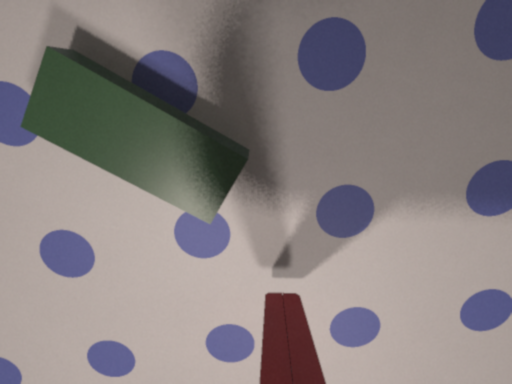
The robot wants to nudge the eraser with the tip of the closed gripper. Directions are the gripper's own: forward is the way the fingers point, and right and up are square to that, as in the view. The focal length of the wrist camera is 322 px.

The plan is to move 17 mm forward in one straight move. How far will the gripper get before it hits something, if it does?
About 10 mm

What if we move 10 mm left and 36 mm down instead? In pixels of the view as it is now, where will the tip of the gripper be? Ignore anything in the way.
(251, 374)
